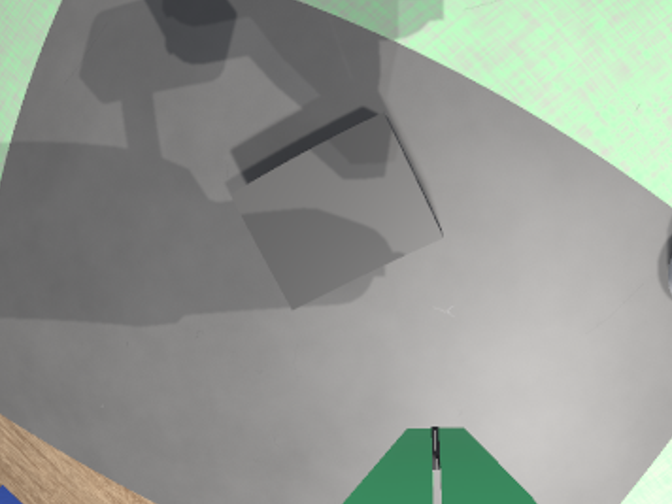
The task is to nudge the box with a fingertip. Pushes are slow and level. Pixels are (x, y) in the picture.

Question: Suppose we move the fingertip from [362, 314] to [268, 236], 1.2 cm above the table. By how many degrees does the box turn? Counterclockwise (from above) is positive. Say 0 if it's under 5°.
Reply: -43
